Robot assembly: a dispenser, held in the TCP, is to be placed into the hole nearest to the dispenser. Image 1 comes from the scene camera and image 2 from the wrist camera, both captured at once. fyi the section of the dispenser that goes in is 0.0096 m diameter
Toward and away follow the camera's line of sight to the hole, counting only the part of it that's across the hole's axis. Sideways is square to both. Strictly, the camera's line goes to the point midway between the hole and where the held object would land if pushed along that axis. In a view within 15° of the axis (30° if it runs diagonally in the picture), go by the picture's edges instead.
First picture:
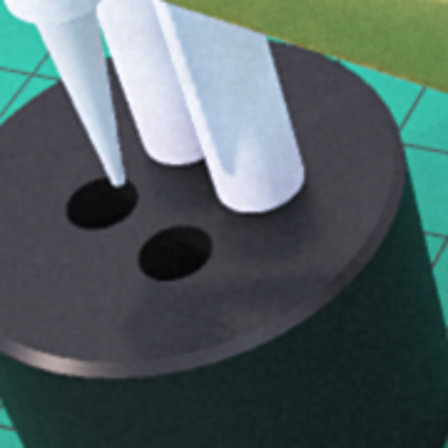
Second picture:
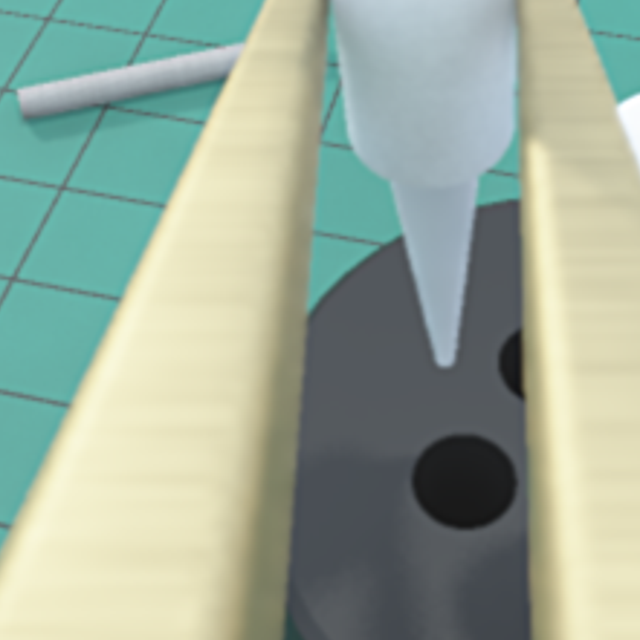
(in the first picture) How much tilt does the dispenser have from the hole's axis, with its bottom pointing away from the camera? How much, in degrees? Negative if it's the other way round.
+4.6

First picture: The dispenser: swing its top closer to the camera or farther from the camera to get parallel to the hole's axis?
Farther
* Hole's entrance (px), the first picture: (175, 252)
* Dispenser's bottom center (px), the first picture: (118, 181)
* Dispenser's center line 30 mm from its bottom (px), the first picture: (75, 45)
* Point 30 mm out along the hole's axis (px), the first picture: (126, 121)
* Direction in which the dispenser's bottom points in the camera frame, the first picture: [0.04, 0.66, 0.75]
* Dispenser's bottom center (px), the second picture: (445, 358)
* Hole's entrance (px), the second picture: (464, 480)
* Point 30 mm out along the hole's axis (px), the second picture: (472, 328)
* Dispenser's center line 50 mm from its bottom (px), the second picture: (427, 57)
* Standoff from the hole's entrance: 19.4 mm
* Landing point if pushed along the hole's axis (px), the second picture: (442, 453)
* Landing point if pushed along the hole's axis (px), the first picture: (150, 263)

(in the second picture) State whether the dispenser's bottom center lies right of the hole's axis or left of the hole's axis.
Left
